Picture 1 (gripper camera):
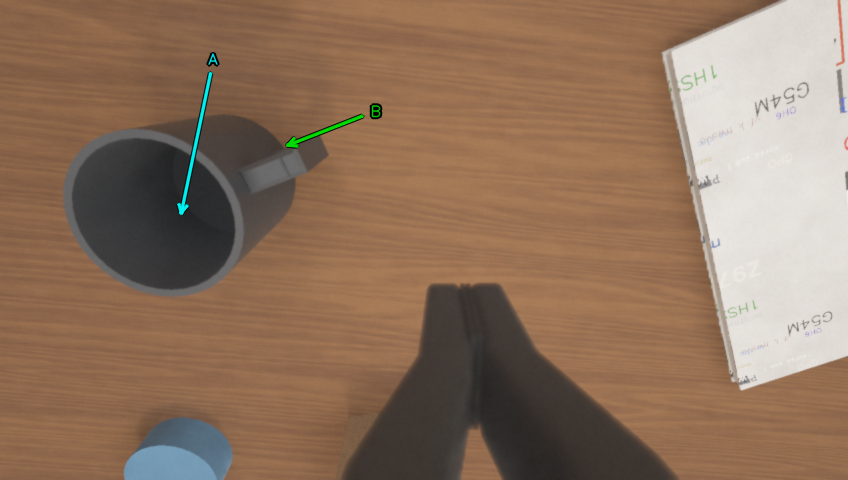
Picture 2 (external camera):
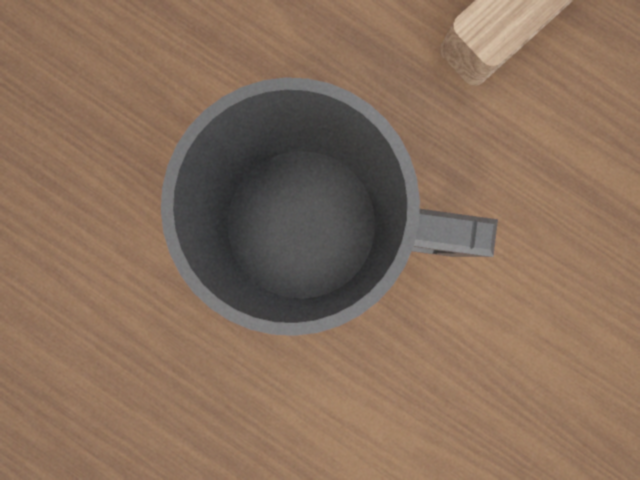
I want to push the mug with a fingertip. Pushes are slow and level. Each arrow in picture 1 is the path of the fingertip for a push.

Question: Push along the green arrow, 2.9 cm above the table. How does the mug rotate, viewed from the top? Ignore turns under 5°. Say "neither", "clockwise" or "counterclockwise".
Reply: neither
